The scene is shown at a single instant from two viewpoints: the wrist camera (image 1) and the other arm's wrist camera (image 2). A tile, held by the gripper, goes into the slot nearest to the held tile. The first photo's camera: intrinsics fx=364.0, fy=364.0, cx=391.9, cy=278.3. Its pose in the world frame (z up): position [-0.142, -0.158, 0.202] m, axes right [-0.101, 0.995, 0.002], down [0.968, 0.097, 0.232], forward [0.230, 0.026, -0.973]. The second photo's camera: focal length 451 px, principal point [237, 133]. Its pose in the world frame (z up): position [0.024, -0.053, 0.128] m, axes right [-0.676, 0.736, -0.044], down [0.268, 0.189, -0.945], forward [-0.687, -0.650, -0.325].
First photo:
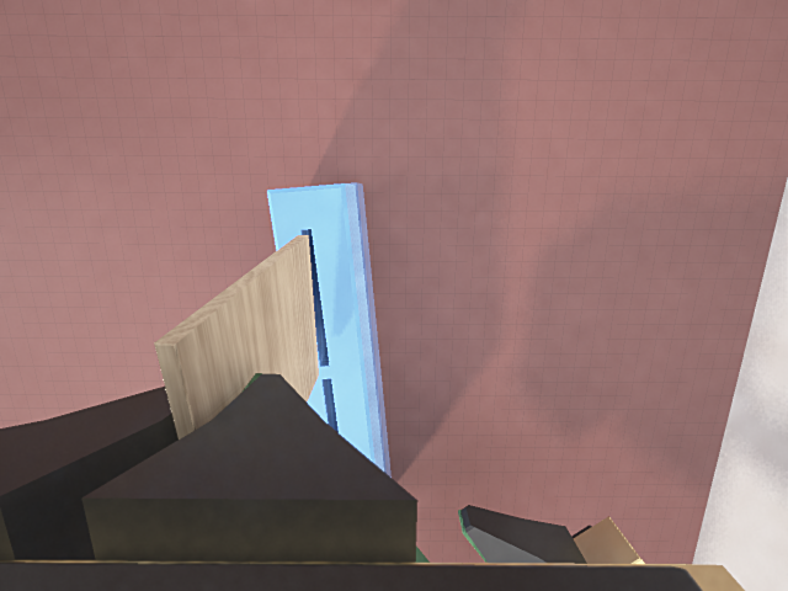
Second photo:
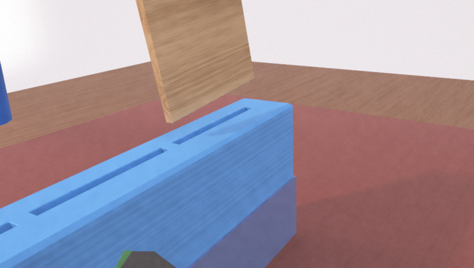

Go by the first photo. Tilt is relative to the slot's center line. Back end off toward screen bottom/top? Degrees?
Toward screen bottom, 7°

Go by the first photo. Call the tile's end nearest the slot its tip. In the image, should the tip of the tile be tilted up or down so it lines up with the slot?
down

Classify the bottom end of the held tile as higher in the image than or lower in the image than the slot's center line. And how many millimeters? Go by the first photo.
0.0 mm

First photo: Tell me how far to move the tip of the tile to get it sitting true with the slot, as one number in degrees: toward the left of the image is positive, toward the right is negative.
4°

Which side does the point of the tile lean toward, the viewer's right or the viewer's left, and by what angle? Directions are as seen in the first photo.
The viewer's right, 4°

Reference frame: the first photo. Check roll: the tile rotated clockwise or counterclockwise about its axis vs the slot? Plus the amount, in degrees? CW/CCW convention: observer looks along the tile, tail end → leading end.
5 deg clockwise

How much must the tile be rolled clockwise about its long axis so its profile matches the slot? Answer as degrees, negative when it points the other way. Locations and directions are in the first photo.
-5
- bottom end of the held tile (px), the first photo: [309, 309]
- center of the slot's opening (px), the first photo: [315, 300]
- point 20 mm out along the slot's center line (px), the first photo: [303, 318]
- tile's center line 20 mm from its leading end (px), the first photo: [290, 338]
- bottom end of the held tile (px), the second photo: [214, 98]
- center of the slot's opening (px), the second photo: [216, 123]
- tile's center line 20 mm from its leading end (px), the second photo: [204, 50]
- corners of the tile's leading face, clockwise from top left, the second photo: [166, 122], [248, 78], [254, 78], [172, 123]
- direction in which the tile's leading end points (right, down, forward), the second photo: [0.17, 0.91, 0.37]
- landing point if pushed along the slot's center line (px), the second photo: [216, 123]
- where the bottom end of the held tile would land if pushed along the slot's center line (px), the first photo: [315, 300]
